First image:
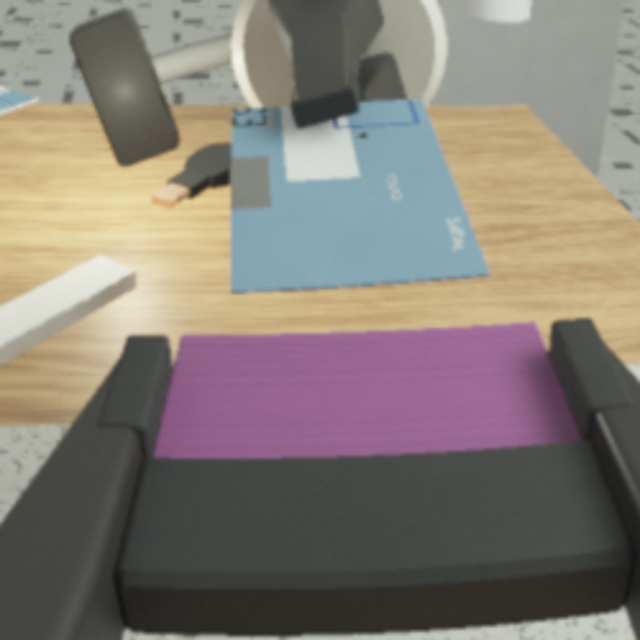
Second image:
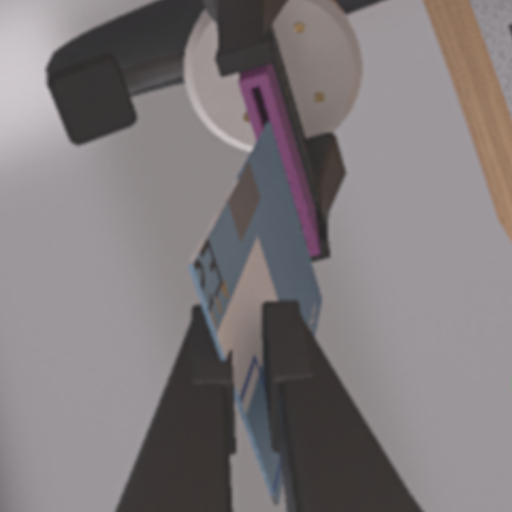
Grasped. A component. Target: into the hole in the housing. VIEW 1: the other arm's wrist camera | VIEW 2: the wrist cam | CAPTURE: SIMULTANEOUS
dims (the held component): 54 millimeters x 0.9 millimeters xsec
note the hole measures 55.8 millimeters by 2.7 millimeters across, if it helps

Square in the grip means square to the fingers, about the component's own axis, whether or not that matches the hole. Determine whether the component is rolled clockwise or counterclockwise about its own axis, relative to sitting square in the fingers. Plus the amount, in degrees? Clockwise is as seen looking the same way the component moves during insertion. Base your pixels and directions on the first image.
15° counterclockwise
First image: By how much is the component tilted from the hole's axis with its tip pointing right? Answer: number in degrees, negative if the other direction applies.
+3
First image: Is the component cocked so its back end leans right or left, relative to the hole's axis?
Left
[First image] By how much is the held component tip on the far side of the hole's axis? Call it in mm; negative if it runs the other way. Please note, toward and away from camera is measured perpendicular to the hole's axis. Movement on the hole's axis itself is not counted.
+3.5
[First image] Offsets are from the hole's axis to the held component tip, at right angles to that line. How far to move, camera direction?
3.5 mm toward the camera.
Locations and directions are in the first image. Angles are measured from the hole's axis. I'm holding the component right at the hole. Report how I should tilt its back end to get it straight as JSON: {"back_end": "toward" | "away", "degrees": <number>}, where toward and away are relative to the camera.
{"back_end": "away", "degrees": 8}
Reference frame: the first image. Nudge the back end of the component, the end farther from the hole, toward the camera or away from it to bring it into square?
Away from it
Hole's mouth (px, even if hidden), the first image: [359, 352]
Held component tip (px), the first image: [361, 285]
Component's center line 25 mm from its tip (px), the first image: [349, 221]
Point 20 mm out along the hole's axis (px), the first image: [355, 296]
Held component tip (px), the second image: [296, 214]
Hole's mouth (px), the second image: [280, 171]
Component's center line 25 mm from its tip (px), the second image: [283, 253]
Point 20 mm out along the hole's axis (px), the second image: [281, 196]
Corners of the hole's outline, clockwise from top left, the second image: [251, 88], [259, 86], [308, 248], [300, 250]
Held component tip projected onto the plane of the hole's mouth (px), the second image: [293, 173]
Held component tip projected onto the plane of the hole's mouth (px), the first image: [369, 367]
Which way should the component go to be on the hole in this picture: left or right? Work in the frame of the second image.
left
